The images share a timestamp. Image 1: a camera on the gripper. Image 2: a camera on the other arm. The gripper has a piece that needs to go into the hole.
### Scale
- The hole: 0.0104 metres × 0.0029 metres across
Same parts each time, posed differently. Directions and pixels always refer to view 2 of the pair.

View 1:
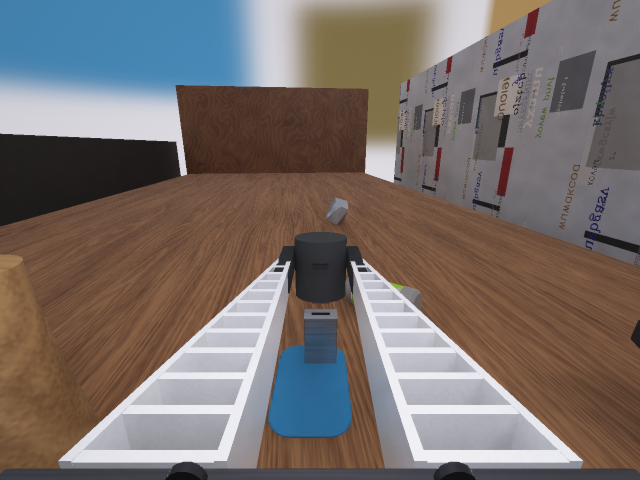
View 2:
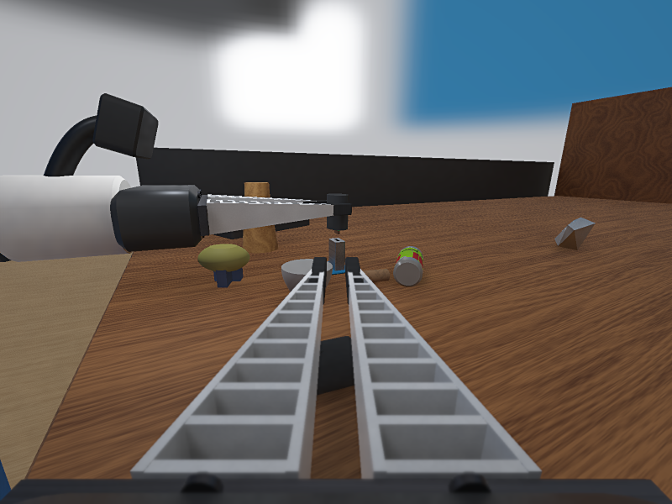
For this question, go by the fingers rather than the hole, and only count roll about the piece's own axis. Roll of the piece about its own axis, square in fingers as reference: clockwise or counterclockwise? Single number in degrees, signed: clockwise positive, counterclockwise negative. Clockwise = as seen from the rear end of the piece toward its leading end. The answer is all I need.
0

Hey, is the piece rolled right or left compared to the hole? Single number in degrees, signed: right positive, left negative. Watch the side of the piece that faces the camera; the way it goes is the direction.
0

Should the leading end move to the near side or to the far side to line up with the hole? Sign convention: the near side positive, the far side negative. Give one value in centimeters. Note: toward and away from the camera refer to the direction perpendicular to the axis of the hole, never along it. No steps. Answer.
0.00

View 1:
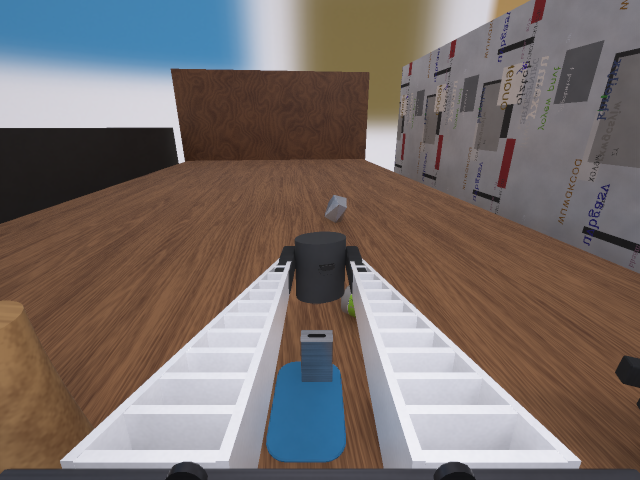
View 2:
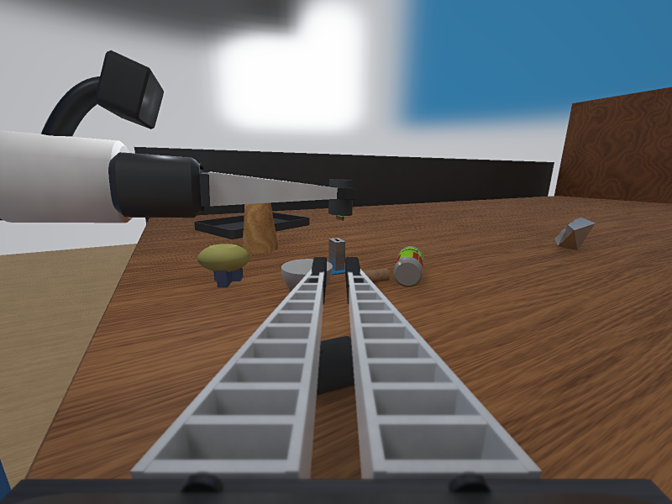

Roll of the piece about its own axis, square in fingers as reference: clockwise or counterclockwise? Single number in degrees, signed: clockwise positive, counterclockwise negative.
-18

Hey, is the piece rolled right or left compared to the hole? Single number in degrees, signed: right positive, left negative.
18

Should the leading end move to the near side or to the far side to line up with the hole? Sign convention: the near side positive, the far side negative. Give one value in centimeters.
-0.12

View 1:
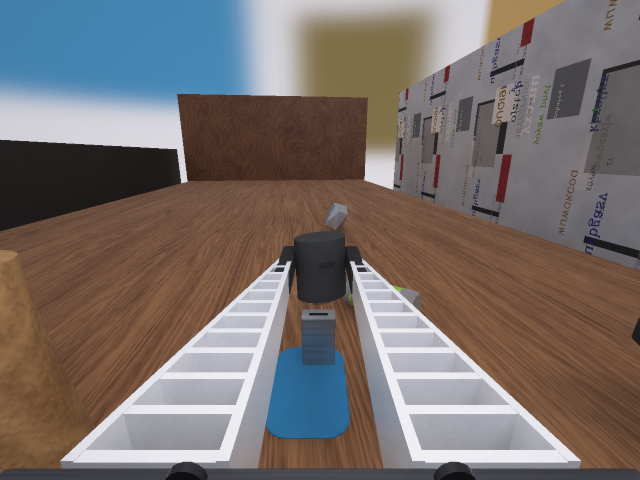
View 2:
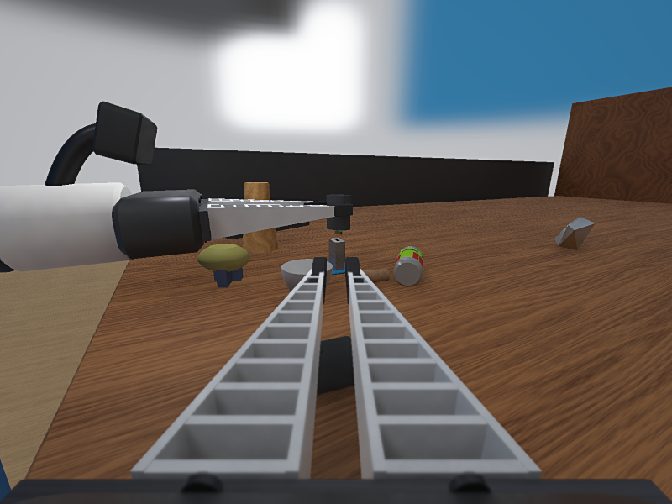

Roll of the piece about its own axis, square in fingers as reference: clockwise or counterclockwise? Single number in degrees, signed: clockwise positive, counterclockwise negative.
-19

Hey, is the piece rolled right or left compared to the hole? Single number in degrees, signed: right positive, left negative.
19

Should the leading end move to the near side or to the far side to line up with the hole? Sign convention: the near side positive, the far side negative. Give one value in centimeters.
-0.19

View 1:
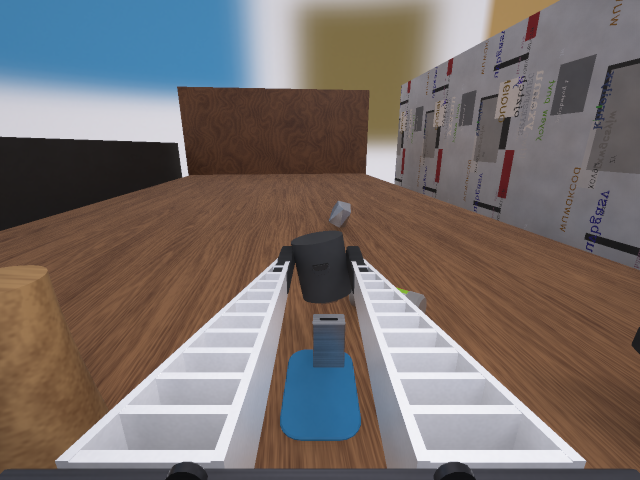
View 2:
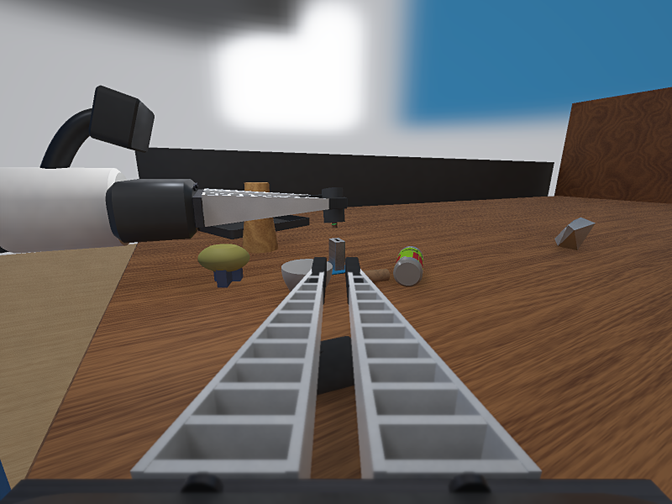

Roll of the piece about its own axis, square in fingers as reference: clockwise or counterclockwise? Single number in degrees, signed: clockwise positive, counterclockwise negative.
0

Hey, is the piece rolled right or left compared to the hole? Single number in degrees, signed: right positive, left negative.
0

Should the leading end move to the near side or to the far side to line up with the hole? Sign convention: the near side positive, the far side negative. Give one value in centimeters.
-0.09
